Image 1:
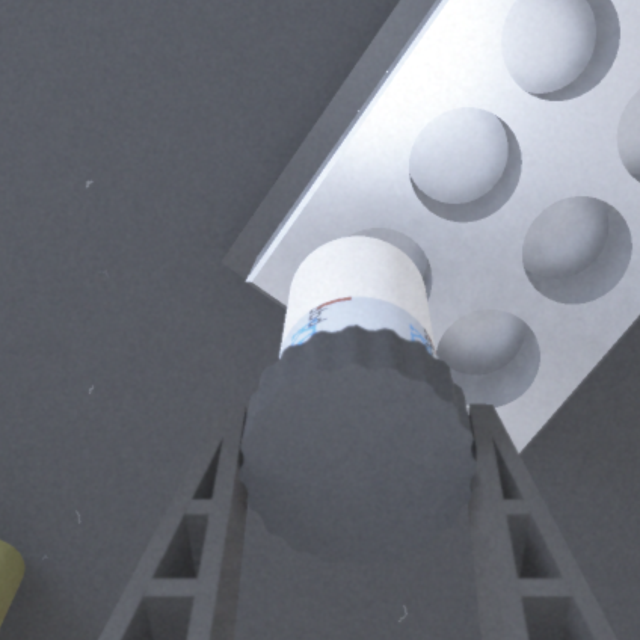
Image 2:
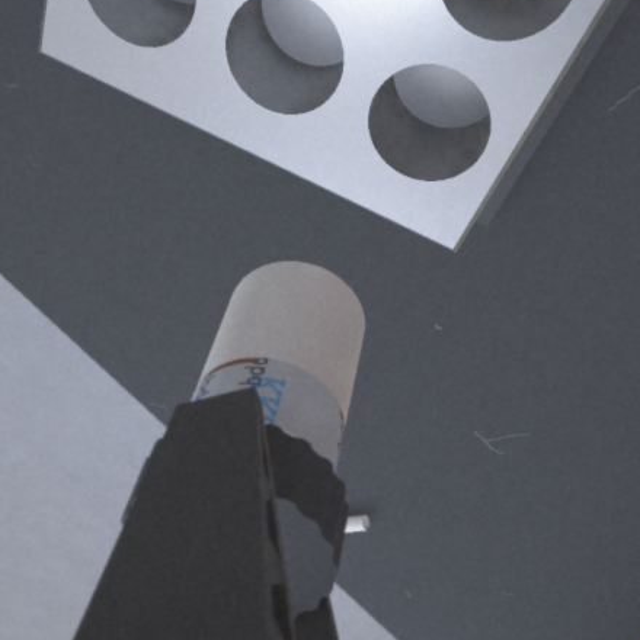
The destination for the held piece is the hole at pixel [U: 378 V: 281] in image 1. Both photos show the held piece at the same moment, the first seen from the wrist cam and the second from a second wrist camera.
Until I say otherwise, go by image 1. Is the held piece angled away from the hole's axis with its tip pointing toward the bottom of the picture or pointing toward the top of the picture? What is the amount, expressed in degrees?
7 degrees up

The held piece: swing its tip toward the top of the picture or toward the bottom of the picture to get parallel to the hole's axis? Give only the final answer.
Down

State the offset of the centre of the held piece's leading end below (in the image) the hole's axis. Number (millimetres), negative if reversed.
-14

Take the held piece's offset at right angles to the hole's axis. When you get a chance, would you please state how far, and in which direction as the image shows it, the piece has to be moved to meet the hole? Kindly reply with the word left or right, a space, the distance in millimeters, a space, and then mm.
right 5 mm

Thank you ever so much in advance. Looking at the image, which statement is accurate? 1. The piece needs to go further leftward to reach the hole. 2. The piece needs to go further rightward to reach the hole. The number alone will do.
2

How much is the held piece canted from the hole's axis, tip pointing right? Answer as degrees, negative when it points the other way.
-1

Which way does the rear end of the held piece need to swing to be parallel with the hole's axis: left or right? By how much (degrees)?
1 degree left
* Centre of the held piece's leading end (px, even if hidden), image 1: (357,300)
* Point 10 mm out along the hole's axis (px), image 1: (378,290)
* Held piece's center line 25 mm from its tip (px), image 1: (357,352)
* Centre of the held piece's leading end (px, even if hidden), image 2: (297,318)
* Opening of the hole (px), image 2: (428,125)
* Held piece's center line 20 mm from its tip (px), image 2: (279,378)
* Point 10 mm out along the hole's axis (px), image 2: (420,144)
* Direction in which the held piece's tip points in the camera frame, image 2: [0.20, -0.69, 0.70]
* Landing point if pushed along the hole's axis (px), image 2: (376,150)
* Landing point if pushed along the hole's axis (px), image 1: (361,230)

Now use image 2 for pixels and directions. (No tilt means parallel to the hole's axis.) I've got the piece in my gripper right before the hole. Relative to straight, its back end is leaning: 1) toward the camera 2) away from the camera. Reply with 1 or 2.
1

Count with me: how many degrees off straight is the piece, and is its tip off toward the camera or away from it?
5 degrees, away from the camera.
